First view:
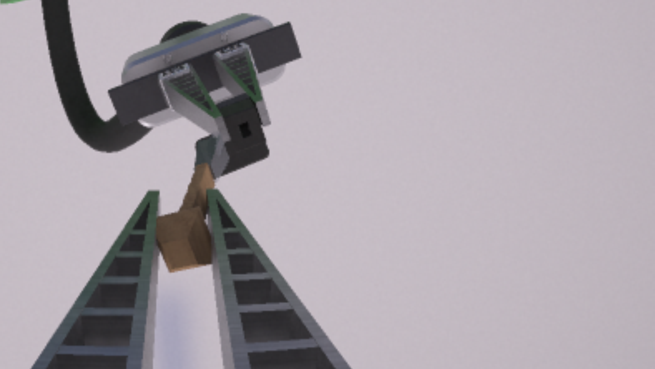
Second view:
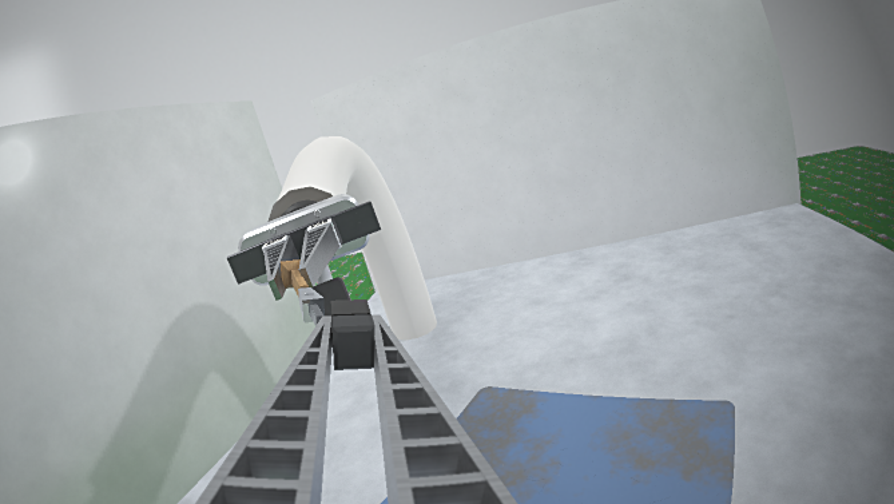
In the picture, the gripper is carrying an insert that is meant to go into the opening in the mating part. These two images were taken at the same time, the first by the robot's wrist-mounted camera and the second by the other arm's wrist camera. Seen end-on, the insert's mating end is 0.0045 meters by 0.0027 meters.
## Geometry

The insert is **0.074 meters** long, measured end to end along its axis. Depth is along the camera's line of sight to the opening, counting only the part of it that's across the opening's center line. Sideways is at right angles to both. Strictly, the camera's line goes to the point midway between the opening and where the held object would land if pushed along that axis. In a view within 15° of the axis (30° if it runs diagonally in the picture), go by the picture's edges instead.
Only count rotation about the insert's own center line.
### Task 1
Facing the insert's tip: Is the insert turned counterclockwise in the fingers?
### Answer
No
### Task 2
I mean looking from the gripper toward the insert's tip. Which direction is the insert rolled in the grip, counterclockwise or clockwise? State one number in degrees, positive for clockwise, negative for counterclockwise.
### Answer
-19
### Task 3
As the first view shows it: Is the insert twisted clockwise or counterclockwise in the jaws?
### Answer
Counterclockwise
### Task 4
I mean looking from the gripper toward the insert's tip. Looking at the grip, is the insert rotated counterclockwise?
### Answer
Yes
